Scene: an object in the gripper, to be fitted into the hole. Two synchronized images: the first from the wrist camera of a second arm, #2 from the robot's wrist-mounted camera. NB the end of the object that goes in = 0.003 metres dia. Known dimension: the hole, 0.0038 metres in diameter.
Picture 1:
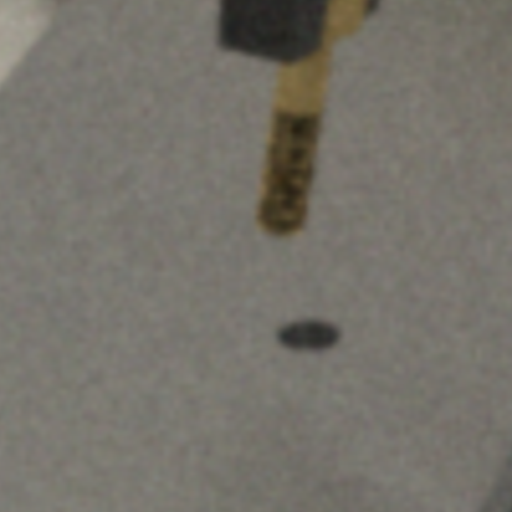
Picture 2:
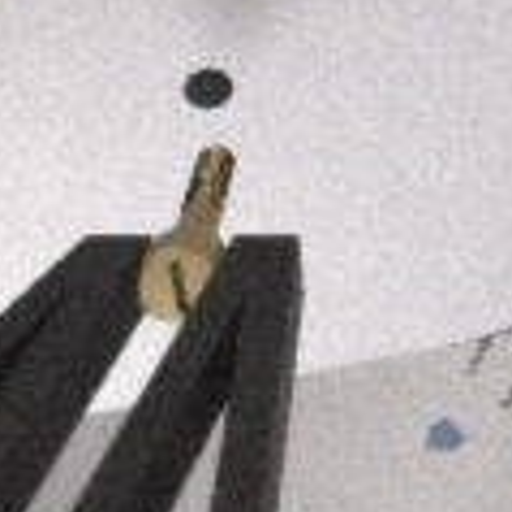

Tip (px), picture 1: x=279, y=224
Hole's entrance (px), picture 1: x=308, y=336
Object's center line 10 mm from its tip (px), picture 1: x=303, y=74
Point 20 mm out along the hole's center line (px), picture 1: x=306, y=27
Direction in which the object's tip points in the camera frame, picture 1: [-0.17, 0.86, 0.48]
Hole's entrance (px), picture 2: x=208, y=88
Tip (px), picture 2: x=216, y=163
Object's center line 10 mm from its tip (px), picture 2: x=195, y=233
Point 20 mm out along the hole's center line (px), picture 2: x=169, y=262
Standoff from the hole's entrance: 7.8 mm
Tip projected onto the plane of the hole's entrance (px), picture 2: x=229, y=100
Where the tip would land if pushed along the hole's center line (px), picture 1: x=280, y=343
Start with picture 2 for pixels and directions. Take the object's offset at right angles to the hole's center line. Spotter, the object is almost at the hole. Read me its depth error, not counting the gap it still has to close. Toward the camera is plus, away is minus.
-0.8 mm
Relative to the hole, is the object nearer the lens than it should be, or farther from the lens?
Farther
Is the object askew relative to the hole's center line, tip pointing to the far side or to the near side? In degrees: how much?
8.5° to the far side
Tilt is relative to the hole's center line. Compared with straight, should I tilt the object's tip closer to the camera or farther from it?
Closer to the camera.
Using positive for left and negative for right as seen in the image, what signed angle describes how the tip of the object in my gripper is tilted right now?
-2.4°
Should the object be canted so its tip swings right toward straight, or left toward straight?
Left
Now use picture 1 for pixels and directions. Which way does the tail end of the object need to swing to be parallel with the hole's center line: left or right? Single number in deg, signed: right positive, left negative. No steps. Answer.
-8.2
